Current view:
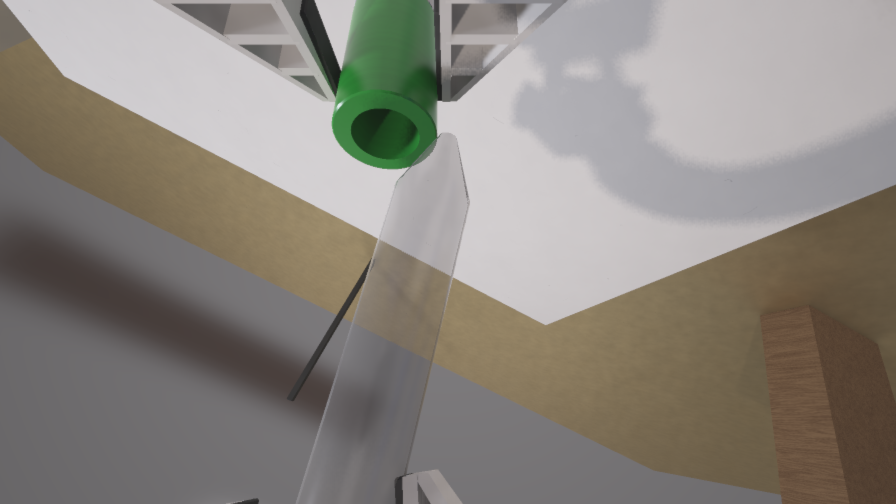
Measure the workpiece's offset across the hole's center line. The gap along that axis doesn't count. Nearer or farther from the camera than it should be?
nearer

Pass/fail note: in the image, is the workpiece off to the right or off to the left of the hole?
Off to the right

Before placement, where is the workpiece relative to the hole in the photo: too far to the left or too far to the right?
It's too far to the right.

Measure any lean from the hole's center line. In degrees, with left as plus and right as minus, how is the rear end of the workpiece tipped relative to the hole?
+13°

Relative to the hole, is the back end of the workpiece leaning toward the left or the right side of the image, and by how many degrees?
Toward the left side, 13 degrees

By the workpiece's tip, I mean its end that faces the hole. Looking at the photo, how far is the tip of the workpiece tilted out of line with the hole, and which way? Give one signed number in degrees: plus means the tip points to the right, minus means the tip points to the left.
13°

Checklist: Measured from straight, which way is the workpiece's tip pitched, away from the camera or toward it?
The tip is pitched 11° toward the camera.

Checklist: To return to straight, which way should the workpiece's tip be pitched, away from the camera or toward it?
The tip should be pitched 11° away from the camera.

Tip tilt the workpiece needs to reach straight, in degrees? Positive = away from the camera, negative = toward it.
+11°
